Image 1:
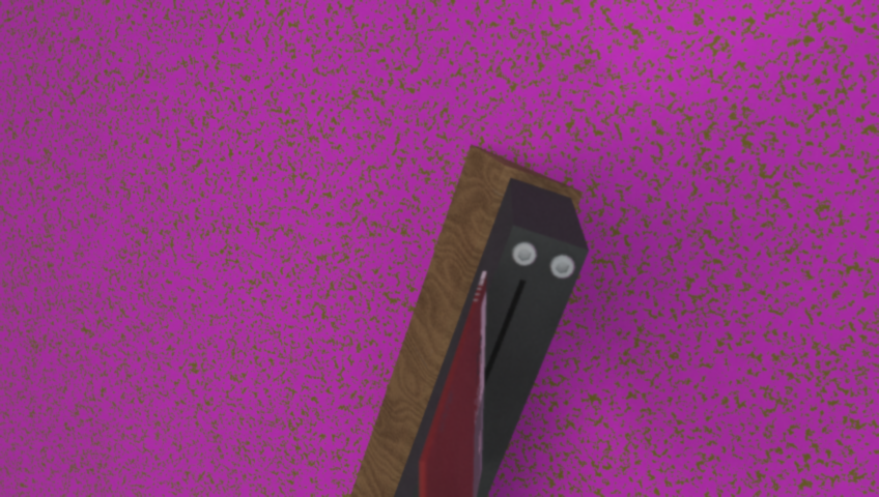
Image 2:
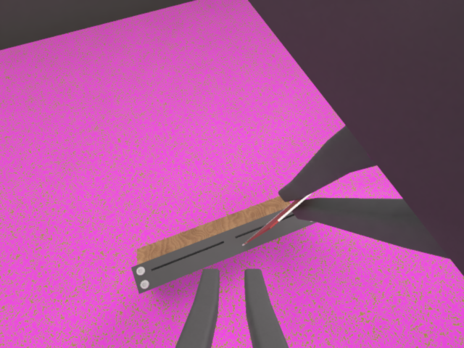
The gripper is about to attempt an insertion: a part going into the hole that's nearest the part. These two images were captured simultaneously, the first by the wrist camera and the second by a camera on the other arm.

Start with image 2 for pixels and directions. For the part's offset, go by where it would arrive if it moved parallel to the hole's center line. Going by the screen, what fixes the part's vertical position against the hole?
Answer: Bring it lower
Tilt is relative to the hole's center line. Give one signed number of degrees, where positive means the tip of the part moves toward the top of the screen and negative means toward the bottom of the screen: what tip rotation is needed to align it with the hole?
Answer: 5
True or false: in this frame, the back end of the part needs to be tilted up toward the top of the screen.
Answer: False
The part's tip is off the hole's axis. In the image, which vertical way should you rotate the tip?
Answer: Up
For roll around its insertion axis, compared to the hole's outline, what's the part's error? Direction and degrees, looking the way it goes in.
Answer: Counterclockwise 18°
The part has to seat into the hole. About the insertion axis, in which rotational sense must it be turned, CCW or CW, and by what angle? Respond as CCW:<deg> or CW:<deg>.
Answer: CW:18
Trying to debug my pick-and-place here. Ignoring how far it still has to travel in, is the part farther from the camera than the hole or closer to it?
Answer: Farther
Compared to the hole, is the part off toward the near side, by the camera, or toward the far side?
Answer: Toward the far side, 0.7 mm.
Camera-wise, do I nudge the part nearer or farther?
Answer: nearer
